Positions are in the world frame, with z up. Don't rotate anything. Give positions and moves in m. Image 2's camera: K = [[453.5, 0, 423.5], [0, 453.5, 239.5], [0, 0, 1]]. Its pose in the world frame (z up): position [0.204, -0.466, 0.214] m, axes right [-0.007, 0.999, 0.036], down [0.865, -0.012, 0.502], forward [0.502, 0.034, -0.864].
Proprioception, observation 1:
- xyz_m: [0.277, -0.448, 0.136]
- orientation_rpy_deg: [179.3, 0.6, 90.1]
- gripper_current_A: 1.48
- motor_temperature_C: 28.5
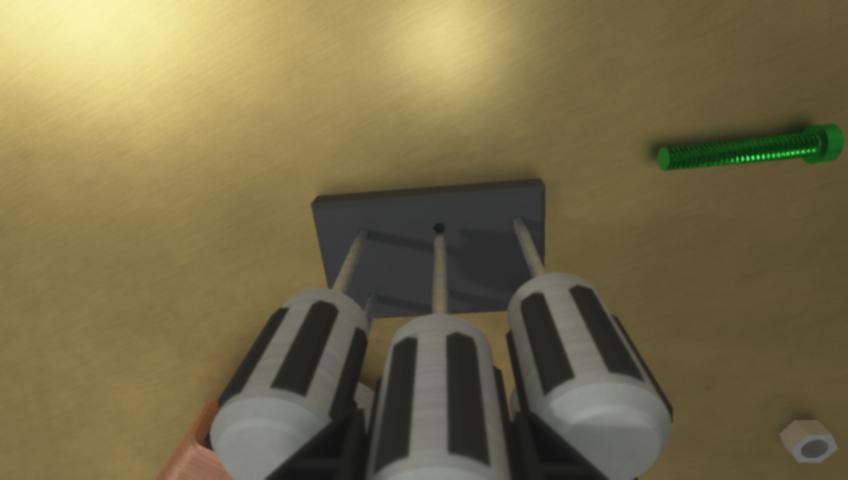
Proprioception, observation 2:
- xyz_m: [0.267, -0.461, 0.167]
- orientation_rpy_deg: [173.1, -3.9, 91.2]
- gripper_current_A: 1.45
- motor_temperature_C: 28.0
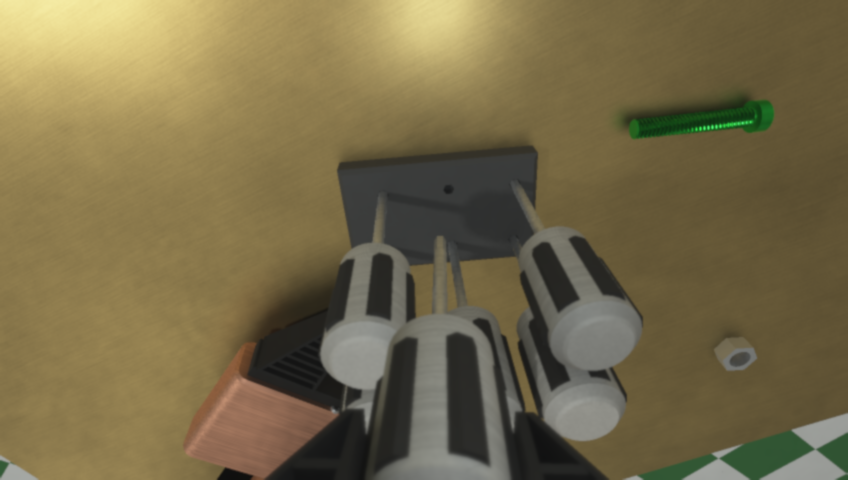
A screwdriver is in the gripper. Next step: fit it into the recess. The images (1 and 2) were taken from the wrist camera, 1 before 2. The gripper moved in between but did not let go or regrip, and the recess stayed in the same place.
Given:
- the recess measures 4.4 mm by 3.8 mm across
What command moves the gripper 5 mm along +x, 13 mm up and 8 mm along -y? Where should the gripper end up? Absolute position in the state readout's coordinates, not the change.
[0.272, -0.469, 0.180]
